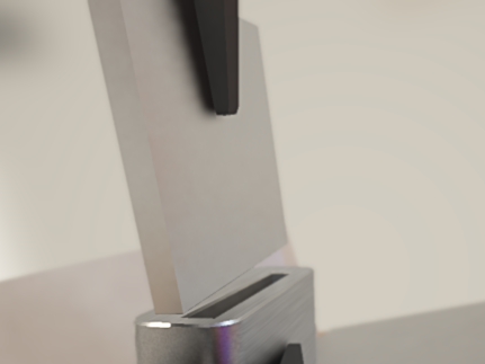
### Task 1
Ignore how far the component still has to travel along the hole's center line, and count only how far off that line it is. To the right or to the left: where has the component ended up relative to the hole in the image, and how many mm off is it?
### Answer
To the left, 3 mm
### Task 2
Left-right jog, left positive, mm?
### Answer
-3 mm
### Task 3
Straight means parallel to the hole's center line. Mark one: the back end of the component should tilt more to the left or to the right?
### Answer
right
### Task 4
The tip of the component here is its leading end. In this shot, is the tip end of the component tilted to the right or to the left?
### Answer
It's tilted to the right.
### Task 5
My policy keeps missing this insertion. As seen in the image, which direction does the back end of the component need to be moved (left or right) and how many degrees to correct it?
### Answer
Right, 6 degrees
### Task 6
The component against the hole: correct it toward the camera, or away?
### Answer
away
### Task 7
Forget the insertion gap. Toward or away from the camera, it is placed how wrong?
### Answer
Too much toward the camera
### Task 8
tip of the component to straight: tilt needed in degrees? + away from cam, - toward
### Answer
-5°
